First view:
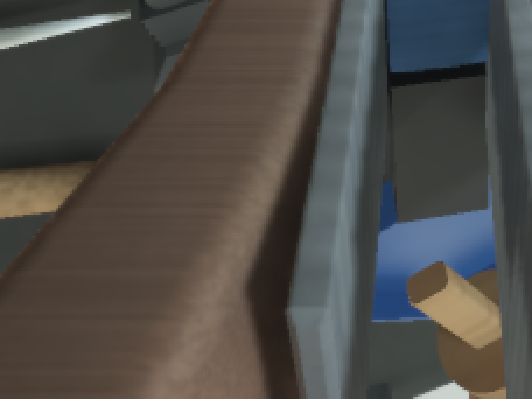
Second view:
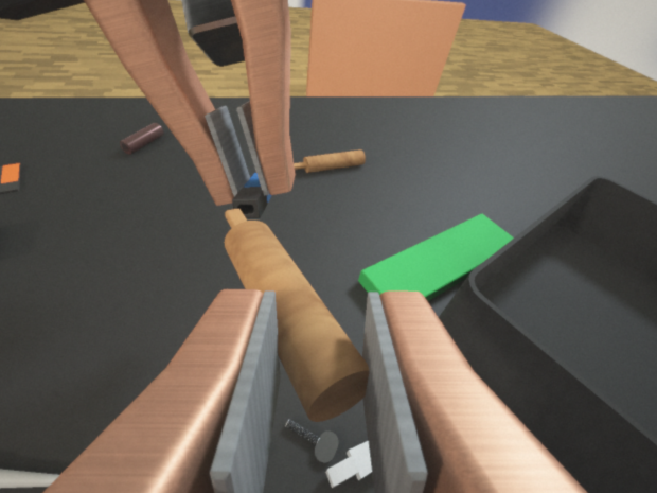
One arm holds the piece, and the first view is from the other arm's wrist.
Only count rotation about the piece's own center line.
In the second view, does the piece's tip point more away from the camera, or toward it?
away
